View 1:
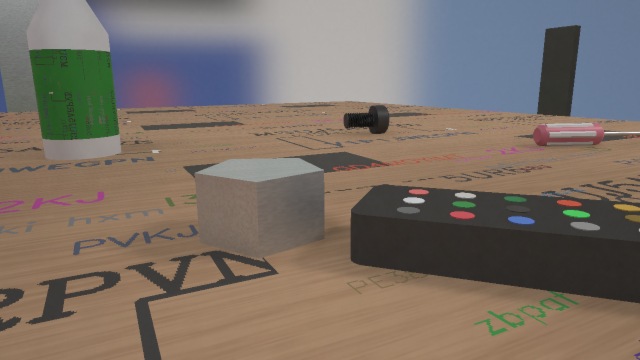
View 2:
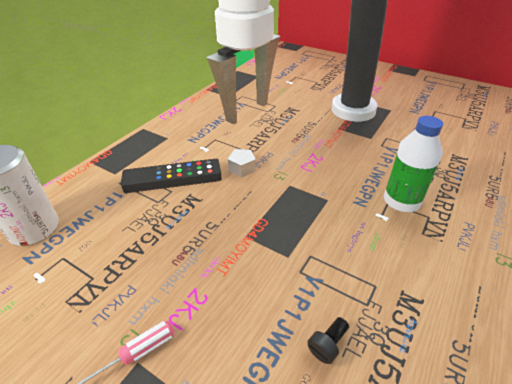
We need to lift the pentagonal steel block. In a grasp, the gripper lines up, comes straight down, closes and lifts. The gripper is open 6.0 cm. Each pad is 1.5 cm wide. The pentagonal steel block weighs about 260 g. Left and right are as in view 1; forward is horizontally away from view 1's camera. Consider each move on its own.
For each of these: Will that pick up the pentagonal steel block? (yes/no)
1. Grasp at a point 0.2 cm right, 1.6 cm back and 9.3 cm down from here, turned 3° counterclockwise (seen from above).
yes
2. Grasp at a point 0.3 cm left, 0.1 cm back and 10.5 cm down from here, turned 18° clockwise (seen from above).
yes
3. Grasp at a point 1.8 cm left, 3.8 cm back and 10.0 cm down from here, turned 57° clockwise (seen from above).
no
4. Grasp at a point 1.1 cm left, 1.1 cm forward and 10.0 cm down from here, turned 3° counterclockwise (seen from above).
no
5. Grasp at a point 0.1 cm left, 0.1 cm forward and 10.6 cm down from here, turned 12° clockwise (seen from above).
yes
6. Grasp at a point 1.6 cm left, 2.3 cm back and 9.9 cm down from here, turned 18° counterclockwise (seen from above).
no
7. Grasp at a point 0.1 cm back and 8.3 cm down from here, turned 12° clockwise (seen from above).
no
